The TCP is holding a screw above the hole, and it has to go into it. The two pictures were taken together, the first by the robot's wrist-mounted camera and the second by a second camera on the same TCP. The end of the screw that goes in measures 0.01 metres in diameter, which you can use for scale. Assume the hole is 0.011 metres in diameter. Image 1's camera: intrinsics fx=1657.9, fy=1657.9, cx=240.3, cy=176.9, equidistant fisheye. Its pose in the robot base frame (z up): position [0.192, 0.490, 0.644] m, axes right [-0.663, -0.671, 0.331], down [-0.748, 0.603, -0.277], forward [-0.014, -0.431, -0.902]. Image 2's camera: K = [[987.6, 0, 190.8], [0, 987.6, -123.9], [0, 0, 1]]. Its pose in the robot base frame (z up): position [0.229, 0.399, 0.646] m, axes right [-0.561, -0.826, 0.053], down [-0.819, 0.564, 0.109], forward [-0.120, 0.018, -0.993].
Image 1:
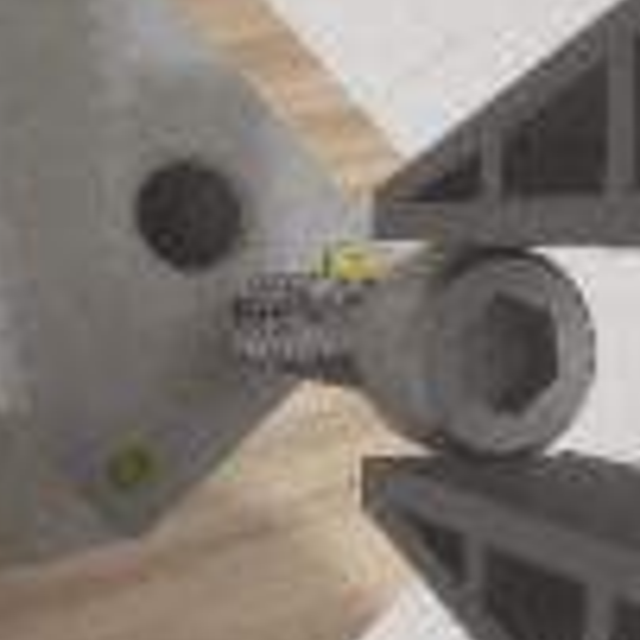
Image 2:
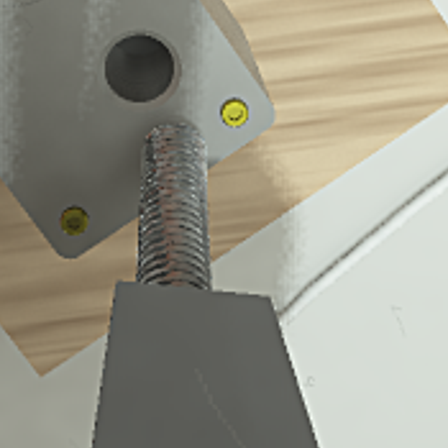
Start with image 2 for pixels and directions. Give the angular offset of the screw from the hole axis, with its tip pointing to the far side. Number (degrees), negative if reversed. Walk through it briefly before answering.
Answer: Tip at (174, 148)
20 mm back along its center line: (173, 237)
If it were straight, that would be at (179, 204)
The difference has a component of 34.7 px to the far side
At about 7.04 px/mm, that's 34.7 / 7.04 = 4.9 mm
Its rear end leans asin(4.9 / 20) = 14° that way, so its tip points to the near side
Answer: -14
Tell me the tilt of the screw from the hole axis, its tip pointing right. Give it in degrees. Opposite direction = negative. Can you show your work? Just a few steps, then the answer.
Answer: Tip at (174, 148)
20 mm back along its center line: (173, 237)
If it were straight, that would be at (179, 204)
The difference has a component of 7.2 px left
At about 7.37 px/mm, that's 7.2 / 7.37 = 1.0 mm
Its rear end leans asin(1.0 / 20) = 3° that way, so its tip points right
Answer: 3
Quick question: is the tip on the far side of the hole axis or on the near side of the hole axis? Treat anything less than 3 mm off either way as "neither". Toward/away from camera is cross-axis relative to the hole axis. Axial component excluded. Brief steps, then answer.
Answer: Image 2: tip at (174, 148), hole at (139, 70)
Image 1: tip at (271, 319), hole at (192, 212)
Let g be the gap along the axis, d the offset away from image 2's camera, and s the offset to the right in image 2
s ≈ 4.8 mm
In image 2 it looks 11.8 mm out along the axis: 0.3 g + 0.95 d - 0.05 s = 11.8
In image 1 it looks -0.9 mm out along the axis: 0.4 g - 0.46 d + 0.79 s = -0.9
Solving: g = 2.1 mm, d = 12.0 mm
Answer: far side
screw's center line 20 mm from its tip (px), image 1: (353, 332)
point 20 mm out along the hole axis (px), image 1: (263, 152)
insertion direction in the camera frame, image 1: [-0.33, 0.28, 0.90]
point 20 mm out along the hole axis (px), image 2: (139, 115)
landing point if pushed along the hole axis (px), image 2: (173, 142)
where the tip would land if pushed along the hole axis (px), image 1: (264, 324)
